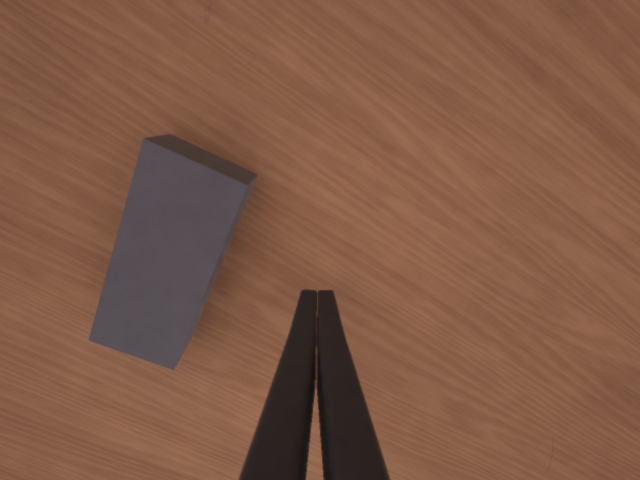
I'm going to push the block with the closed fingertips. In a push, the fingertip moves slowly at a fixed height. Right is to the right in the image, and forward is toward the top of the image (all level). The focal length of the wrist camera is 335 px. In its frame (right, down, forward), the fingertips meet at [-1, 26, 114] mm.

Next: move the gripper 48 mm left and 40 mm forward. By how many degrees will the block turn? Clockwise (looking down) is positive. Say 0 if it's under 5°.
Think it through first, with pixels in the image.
The push goes from [316, 316] to [156, 202].
In the image, it goes mostly left.
The center of mass is at [172, 258]. Projected to the push's height, it's at [166, 264].
The push's line passes above the center of mass.
Pushing left, above the center of mass, turns it counterclockwise.
Answer: -40

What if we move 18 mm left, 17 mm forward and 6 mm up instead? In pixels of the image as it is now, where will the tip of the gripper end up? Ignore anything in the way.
[258, 280]
